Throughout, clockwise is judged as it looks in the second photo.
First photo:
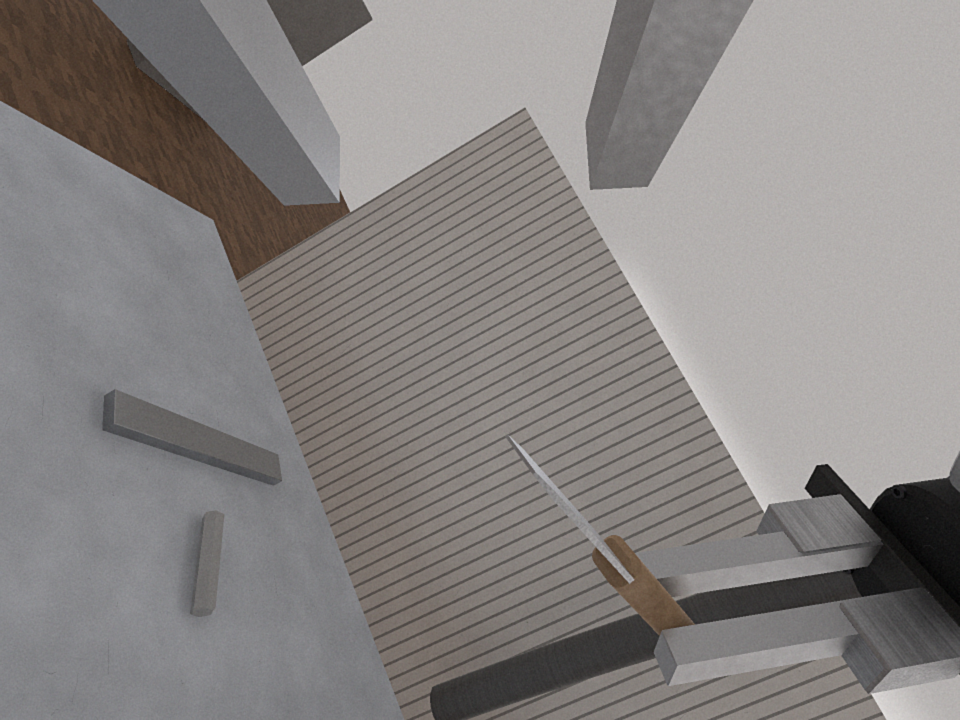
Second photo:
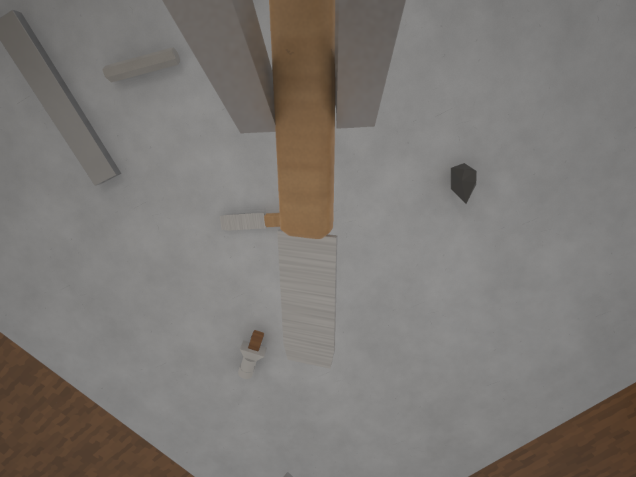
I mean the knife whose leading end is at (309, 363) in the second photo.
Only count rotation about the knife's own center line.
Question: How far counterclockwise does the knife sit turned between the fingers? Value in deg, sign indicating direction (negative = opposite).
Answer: -15
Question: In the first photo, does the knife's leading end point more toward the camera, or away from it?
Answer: toward
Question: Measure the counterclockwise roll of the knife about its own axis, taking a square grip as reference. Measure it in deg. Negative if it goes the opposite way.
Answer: -15
